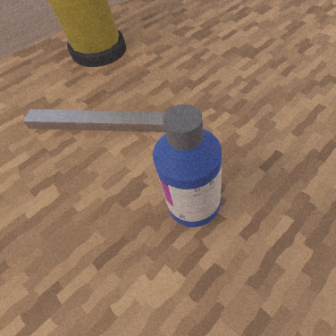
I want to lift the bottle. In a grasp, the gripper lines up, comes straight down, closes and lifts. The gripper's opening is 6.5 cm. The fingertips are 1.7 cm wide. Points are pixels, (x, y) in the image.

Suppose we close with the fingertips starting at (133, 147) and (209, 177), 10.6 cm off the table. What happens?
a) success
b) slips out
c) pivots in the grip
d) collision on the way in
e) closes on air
b
